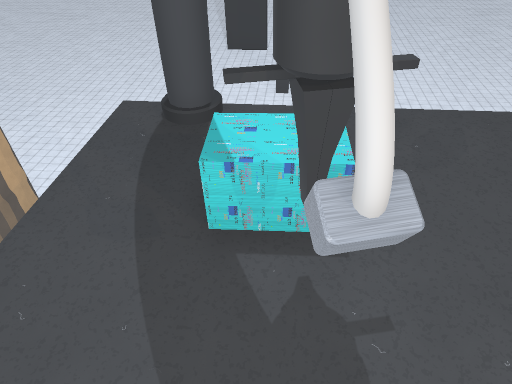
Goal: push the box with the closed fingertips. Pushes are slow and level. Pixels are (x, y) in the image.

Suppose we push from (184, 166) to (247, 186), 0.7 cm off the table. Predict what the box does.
It slides along with almost no turn.
